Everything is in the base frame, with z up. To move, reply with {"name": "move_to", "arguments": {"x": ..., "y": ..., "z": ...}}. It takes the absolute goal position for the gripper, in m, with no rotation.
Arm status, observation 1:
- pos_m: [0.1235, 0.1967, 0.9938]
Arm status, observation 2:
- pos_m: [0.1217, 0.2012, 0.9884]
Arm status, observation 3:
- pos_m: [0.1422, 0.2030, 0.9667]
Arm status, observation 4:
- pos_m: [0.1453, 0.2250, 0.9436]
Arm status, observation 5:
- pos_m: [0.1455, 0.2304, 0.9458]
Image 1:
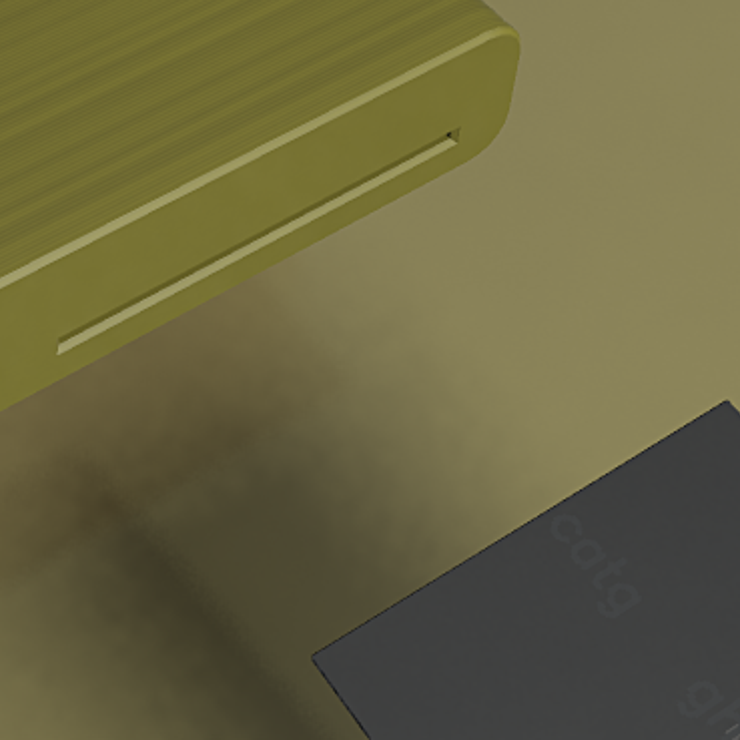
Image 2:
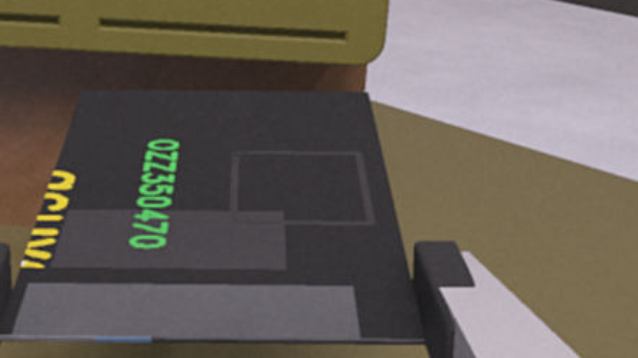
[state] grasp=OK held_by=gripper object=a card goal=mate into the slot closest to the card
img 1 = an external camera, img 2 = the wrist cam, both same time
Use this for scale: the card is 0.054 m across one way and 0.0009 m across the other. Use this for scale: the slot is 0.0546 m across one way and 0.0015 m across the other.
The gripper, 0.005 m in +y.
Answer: {"name": "move_to", "arguments": {"x": 0.1455, "y": 0.2354, "z": 0.9458}}
